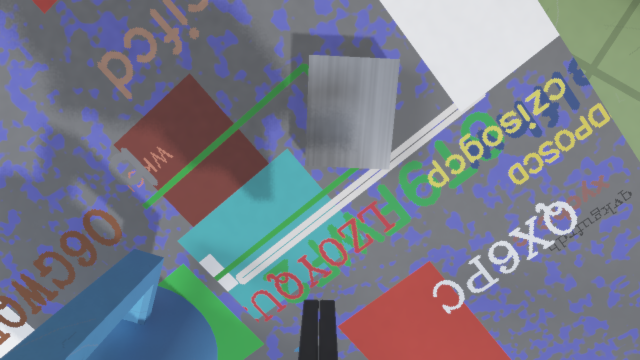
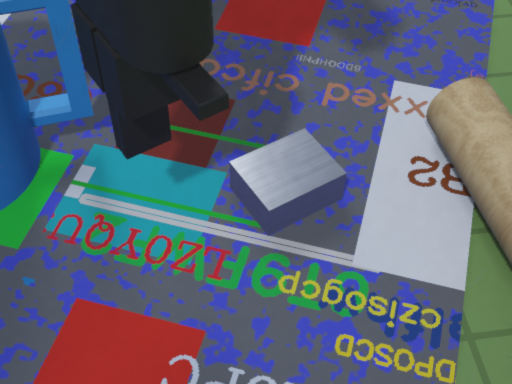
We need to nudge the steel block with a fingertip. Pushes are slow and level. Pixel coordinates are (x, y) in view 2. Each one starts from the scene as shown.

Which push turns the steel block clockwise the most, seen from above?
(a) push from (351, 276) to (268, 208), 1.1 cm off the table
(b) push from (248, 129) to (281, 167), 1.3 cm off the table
(a)
